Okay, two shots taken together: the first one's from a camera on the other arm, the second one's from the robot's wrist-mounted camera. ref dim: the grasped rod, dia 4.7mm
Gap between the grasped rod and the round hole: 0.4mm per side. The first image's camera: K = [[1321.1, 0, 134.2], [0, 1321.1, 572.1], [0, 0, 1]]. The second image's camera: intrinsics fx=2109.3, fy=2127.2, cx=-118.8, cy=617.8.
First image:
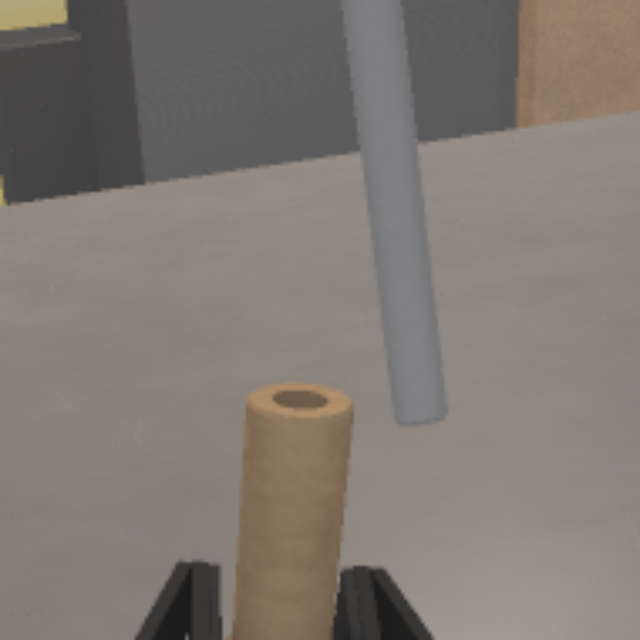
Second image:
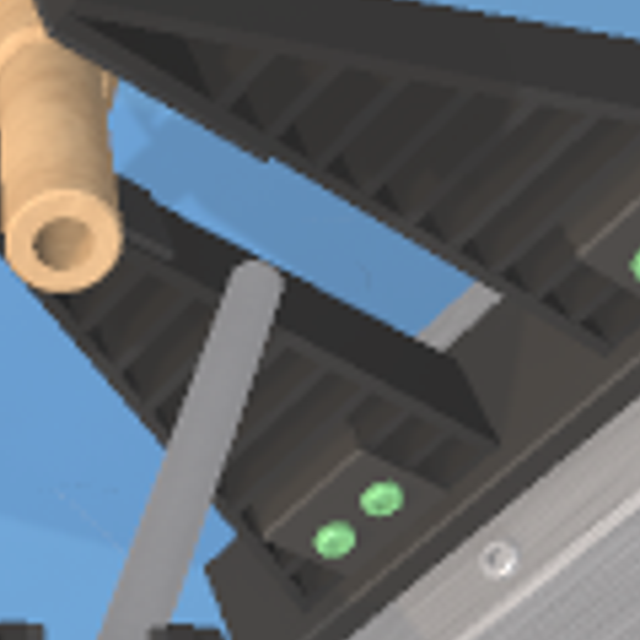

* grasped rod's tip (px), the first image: [421, 421]
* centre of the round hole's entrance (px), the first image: [300, 399]
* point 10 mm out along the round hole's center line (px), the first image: [308, 299]
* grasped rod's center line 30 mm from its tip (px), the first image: [378, 60]
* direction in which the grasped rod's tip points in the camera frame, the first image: [0.17, 0.96, 0.23]
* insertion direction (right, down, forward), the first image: [-0.02, 0.89, 0.46]
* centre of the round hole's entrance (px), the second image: [63, 244]
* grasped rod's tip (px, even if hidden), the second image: [257, 281]
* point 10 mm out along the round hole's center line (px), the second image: [69, 306]
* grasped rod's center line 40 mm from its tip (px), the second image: [157, 565]
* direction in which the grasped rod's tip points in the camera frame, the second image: [0.31, -0.64, 0.70]
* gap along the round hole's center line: 3.5 mm
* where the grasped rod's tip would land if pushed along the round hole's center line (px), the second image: [252, 259]
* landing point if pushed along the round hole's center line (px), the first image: [416, 459]
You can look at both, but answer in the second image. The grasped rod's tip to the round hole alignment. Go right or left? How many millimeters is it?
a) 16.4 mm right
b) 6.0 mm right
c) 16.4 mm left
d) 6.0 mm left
c
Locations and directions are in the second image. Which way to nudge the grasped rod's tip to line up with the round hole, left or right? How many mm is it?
left, 16.4 mm
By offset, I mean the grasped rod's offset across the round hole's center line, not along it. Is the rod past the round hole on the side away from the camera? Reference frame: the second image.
Yes
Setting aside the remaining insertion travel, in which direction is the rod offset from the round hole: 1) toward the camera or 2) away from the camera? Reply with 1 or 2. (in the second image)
2
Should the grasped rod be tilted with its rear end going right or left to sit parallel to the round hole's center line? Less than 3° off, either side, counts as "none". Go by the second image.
right
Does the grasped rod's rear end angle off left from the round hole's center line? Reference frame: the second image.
yes
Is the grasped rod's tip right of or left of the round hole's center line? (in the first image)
right
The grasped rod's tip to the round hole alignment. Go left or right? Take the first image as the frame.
left
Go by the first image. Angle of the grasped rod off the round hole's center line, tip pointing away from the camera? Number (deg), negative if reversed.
-11.7
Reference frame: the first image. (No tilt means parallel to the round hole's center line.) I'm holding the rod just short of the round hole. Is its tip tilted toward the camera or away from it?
Toward the camera.
